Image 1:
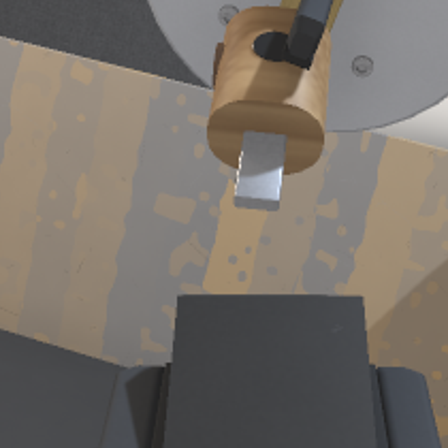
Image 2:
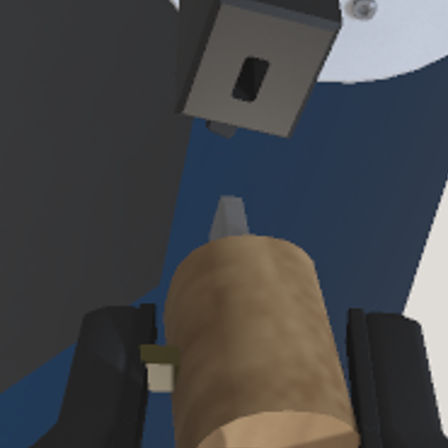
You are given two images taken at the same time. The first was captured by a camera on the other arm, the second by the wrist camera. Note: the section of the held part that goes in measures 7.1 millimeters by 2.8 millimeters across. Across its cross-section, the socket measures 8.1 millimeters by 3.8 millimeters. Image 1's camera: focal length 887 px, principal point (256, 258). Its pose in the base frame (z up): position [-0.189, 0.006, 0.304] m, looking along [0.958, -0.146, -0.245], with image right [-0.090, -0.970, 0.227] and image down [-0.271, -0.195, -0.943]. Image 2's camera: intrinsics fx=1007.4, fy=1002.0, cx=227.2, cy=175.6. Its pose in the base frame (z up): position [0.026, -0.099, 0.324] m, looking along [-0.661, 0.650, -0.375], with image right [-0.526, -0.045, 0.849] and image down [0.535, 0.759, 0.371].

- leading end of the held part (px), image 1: (256, 204)
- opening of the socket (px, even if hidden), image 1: (260, 337)
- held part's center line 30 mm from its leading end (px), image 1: (273, 74)
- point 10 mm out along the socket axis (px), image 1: (261, 279)
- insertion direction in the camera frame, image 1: [-0.01, 0.74, -0.67]
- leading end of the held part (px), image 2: (225, 216)
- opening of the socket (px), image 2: (250, 79)
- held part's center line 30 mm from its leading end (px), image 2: (259, 408)
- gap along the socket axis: 28.8 mm
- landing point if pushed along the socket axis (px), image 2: (223, 78)
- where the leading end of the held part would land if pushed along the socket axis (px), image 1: (253, 355)
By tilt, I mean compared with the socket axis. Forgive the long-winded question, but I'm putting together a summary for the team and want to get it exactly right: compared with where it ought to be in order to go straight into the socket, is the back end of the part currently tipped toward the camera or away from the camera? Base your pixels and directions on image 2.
Toward
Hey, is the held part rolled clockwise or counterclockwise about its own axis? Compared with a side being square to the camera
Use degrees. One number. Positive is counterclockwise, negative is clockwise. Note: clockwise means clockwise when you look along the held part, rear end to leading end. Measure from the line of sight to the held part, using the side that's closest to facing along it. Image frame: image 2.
-20.7
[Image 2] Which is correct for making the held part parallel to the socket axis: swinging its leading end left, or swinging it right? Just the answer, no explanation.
right
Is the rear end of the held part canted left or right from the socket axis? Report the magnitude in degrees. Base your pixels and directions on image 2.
right, 6.3 degrees
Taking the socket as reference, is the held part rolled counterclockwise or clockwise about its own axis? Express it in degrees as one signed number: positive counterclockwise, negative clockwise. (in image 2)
3.5
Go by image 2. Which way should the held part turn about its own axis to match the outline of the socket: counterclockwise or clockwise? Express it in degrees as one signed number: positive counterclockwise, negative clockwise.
-3.5
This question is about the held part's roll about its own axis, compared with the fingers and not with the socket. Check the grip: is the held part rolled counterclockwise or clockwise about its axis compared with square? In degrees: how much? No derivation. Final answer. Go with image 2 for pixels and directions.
clockwise, 13.3 degrees
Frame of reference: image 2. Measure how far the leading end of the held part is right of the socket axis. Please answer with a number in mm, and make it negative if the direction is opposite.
-3.9
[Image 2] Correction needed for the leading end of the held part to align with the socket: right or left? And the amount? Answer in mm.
right, 3.9 mm
